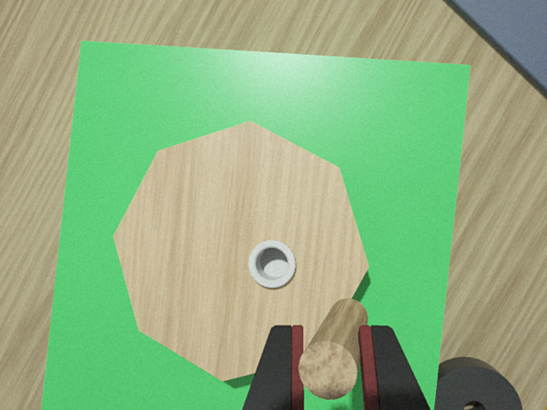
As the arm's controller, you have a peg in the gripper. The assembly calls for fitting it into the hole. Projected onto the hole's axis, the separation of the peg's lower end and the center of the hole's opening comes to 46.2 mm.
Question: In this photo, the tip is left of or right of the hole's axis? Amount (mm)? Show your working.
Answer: Tip at (348, 317), hole at (271, 264)
Gap along the axis ≈ 46.2 mm
Pushed straight in, it lands at (344, 291)
Its miss has a component of 72.5 px right
Scale that way ≈ 2.58 px/mm
Offset = 72.5 / 2.58 = 28.1 mm
So: right, 28.1 mm
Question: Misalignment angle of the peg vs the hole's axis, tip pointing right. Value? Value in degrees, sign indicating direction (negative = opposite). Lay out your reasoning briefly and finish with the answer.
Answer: Tip at (348, 317)
30 mm back along its center line: (336, 348)
If it were straight, that would be at (353, 348)
The difference has a component of 17.2 px left
At about 4.7 px/mm, that's 17.2 / 4.7 = 3.7 mm
Its rear end leans asin(3.7 / 30) = 7° that way, so its tip points right
So: 7
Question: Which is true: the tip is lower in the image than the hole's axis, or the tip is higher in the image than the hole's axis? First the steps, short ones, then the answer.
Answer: Tip at (348, 317), hole at (271, 264)
Gap along the axis ≈ 46.2 mm
Pushed straight in, it lands at (344, 291)
Its miss has a component of 25.7 px down in the image
Scale that way ≈ 2.58 px/mm
Offset = 25.7 / 2.58 = 10.0 mm
So: lower
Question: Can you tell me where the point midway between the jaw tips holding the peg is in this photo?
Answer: (330, 328)
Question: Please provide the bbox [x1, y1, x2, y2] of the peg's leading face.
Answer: [329, 298, 368, 336]
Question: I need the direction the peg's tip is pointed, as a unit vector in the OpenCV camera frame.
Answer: [0.24, 0.01, 0.97]
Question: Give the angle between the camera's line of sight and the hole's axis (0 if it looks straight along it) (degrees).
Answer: 10 degrees
